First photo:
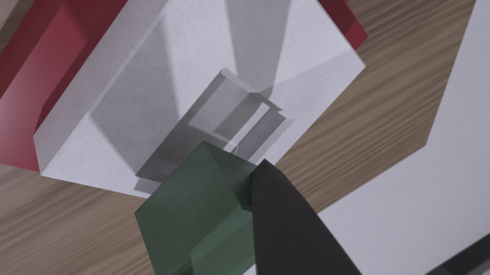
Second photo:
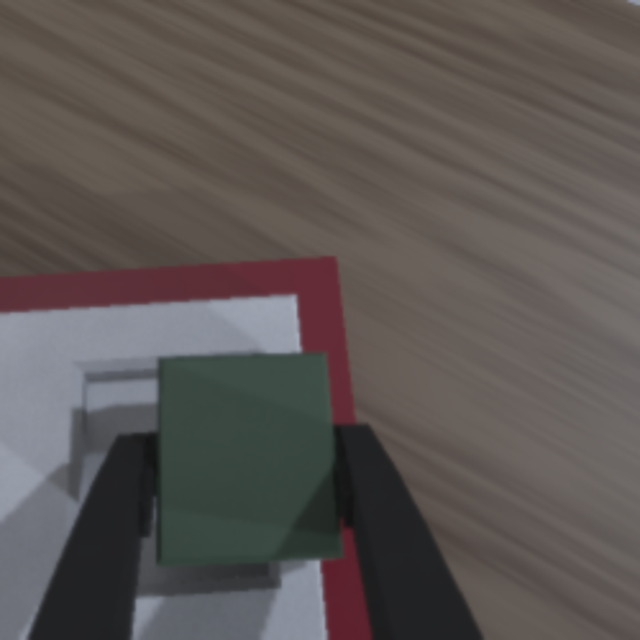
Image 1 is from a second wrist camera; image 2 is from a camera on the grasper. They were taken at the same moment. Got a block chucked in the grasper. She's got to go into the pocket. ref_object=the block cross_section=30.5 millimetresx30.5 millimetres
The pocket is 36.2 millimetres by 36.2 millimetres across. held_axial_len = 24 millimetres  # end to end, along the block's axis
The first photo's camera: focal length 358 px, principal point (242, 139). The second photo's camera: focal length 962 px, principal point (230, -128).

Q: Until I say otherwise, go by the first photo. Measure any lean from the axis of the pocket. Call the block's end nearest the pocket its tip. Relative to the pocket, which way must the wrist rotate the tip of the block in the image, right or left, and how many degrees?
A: Left, 3 degrees
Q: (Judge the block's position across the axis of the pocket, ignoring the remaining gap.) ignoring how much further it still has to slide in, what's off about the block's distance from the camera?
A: it's too far
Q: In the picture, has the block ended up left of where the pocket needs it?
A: Yes
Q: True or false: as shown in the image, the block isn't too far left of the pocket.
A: False
